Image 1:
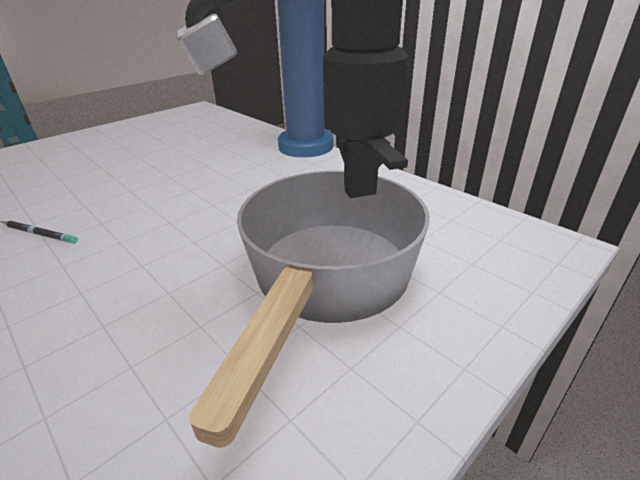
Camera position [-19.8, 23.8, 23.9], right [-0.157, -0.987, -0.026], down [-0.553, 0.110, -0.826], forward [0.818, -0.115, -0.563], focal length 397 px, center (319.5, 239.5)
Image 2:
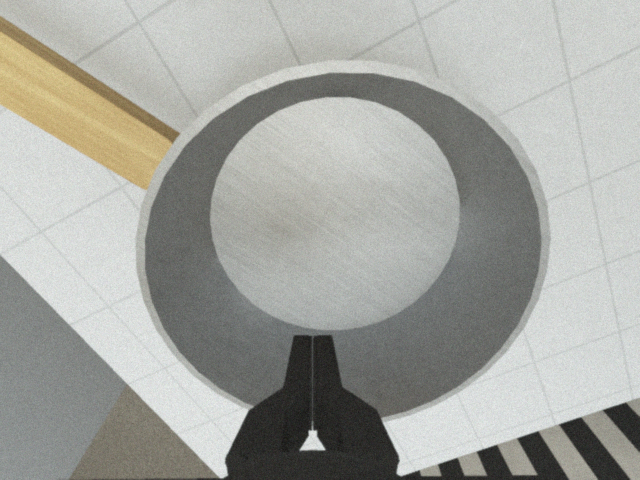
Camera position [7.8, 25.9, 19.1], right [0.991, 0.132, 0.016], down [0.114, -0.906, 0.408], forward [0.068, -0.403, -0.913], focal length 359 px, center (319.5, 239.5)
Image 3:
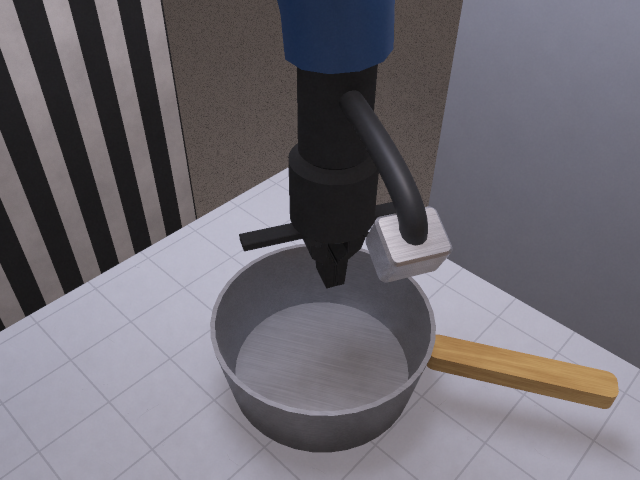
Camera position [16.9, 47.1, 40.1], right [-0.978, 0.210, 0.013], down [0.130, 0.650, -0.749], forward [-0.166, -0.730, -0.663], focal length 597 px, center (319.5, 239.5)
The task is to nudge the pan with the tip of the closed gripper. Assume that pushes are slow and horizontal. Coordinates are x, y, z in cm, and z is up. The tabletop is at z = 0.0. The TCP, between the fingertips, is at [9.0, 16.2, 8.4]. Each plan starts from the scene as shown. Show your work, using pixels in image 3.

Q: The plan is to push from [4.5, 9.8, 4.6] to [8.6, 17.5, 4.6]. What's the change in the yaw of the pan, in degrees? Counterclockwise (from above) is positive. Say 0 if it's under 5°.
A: Center of mass: [330, 353]
Path: [362, 248] to [338, 321]
Looking along the push, its line passes 0.2 cm left of the center of mass.
That leaves almost no lever to turn it.
Answer: 0

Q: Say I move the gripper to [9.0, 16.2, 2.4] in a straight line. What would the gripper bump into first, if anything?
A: Path of the gripper's tip: [330, 275] to [328, 328]
Height above the table: 8.4 cm to 2.4 cm
Nothing is in the way.
Answer: Nothing
